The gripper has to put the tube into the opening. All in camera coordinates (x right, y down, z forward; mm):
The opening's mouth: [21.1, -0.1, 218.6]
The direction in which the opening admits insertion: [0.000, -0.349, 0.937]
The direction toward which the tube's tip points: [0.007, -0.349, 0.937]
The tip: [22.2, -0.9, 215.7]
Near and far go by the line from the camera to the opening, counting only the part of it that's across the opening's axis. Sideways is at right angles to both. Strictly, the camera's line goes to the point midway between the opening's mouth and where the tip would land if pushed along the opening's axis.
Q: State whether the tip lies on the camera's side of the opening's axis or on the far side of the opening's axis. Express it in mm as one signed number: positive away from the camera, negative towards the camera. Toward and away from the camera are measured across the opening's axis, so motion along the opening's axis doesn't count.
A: -1.4
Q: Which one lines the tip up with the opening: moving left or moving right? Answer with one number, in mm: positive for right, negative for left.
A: -1.5
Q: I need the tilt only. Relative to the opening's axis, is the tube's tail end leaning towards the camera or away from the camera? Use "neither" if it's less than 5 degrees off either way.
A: neither
